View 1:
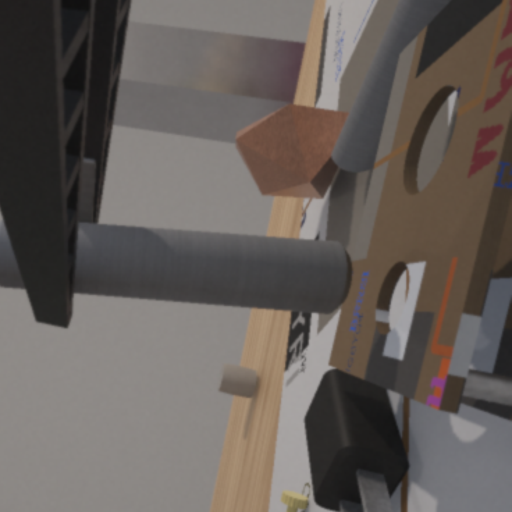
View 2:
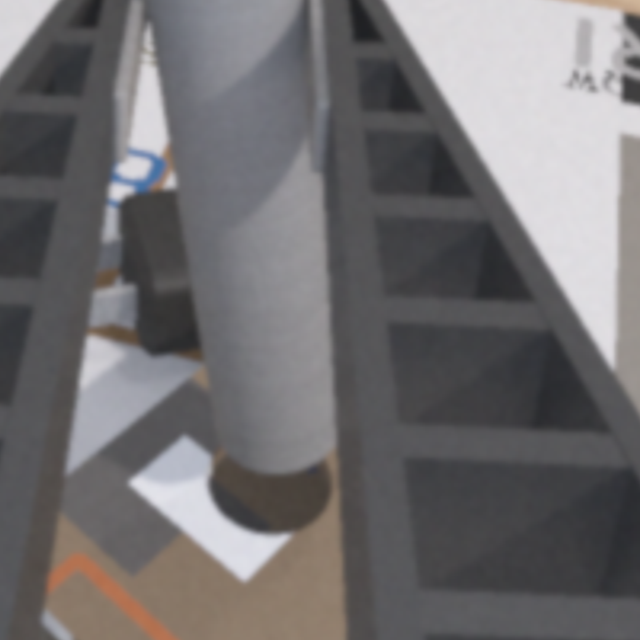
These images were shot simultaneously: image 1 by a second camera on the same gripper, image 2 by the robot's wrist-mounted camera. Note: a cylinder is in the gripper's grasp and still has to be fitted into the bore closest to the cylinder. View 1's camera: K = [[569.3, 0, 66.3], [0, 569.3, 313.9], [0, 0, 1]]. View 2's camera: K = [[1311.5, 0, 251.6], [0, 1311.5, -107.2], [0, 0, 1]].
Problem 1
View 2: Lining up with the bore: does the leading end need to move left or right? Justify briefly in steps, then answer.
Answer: Leading end at (281, 429), bore at (269, 479)
Gap along the axis ≈ 12.0 mm
Pushed straight in, it lands at (276, 493)
Its miss has a component of 7.7 px right
Scale that way ≈ 7.54 px/mm
Offset = 7.7 / 7.54 = 1.0 mm
Answer: Left
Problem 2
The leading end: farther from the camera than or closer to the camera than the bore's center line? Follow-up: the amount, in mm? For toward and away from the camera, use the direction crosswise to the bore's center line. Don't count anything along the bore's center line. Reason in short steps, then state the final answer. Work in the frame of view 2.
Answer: View 2: leading end at (281, 429), bore at (269, 479)
View 1: leading end at (340, 278), bore at (391, 298)
Let g be the gap along the axis, d the offset away from view 2's camera, and s the offset to the right in view 2
s ≈ 1.0 mm
In view 2 it looks 6.0 mm out along the axis: 0.64 g + 0.77 d = 6.0
In view 1 it looks 11.0 mm out along the axis: 0.94 g + 0.25 d + 0.22 s = 11.0
Solving: g = 12.1 mm, d = -2.2 mm
Answer: 2.2 mm closer
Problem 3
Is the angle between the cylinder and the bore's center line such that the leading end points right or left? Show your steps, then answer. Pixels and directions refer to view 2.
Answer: Leading end at (281, 429)
50 mm back along its center line: (239, 110)
If it were straight, that would be at (310, 109)
The difference has a component of 70.1 px left
At about 9.01 px/mm, that's 70.1 / 9.01 = 7.8 mm
Its tail end leans asin(7.8 / 50) = 9° that way, so its leading end points right
Answer: Right
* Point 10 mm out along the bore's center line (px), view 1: (345, 289)
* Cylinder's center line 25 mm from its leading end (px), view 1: (229, 269)
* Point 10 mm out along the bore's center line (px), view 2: (274, 426)
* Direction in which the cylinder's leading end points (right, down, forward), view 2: [0.10, 0.89, 0.44]
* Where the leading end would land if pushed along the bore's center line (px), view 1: (395, 288)
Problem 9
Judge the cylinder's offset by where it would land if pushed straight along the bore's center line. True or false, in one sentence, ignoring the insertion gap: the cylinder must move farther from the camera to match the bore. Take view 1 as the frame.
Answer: True, it must move farther from the camera.
